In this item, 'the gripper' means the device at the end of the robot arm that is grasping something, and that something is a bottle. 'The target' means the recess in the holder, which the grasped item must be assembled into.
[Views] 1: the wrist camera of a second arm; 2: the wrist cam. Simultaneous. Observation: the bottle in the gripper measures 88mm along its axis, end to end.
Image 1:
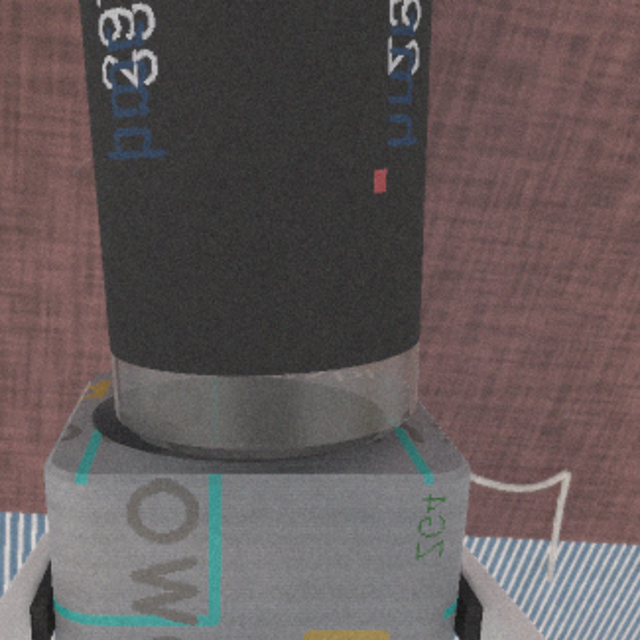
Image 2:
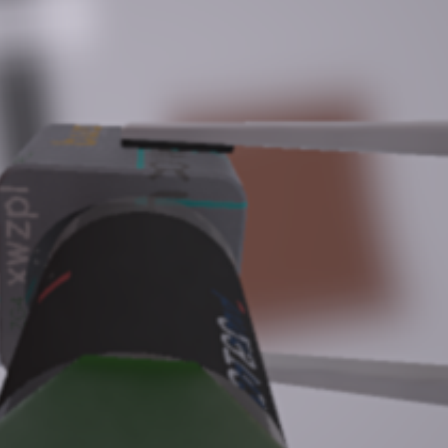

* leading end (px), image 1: (265, 414)
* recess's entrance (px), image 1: (238, 412)
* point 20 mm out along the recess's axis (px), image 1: (239, 281)
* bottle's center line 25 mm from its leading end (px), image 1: (260, 240)
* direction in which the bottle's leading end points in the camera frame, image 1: [0.05, 0.93, 0.35]
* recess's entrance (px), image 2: (118, 293)
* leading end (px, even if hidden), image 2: (141, 281)
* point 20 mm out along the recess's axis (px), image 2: (114, 336)
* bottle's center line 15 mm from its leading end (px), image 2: (139, 315)
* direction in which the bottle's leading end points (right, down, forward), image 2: [0.05, -0.34, 0.94]
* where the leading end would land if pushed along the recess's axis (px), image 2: (141, 279)
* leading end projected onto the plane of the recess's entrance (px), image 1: (265, 422)
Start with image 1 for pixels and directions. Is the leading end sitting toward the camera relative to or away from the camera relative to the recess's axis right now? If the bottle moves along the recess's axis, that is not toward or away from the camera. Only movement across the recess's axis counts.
toward
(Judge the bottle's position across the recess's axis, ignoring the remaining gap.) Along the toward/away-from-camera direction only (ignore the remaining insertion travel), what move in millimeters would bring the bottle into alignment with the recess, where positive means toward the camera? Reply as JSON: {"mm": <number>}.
{"mm": -5}
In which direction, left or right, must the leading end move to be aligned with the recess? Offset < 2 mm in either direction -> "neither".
left
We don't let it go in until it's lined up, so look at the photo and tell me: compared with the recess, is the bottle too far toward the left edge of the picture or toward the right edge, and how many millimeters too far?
Toward the right edge, 4 mm
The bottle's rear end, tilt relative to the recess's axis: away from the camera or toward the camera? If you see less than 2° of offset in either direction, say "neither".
neither
